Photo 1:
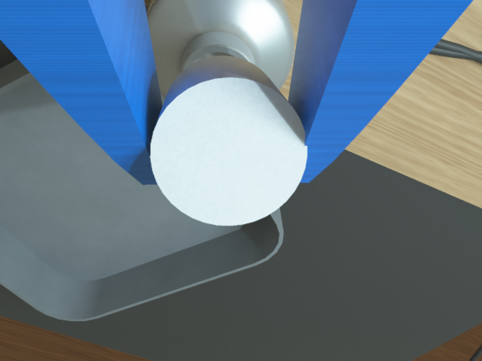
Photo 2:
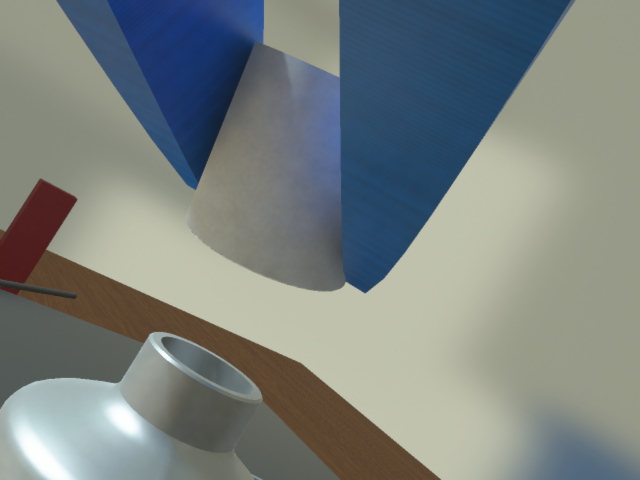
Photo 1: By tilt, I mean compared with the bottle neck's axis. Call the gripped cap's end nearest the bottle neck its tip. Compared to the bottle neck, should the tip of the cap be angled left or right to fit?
Right.
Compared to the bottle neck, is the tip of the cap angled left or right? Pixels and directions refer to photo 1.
Left.
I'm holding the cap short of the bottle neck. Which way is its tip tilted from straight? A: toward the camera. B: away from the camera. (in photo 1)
B
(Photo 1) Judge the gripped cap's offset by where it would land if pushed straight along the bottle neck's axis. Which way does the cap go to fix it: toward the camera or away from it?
Away from the camera, 2.2 mm.
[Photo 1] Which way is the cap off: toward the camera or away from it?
Toward the camera, 2.2 mm.
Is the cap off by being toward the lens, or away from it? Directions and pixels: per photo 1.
Toward the lens, 2.2 mm.
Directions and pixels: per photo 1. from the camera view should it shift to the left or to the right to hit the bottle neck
to the left
